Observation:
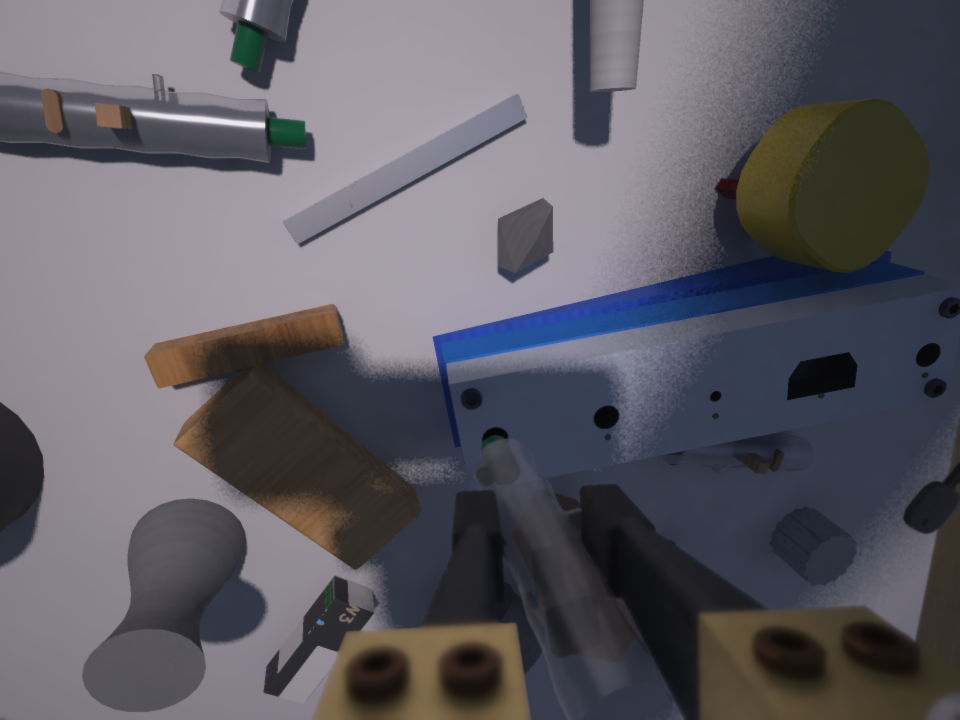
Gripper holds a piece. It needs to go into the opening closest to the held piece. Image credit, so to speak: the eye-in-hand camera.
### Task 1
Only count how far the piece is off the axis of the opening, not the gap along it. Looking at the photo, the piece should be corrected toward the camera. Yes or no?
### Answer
No
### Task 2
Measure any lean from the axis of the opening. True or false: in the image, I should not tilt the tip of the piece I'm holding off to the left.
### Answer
True
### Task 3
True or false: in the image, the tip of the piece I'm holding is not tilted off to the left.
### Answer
False
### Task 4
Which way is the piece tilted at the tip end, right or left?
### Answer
Left
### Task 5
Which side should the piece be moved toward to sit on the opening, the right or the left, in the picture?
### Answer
right
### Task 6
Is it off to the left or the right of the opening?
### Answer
left
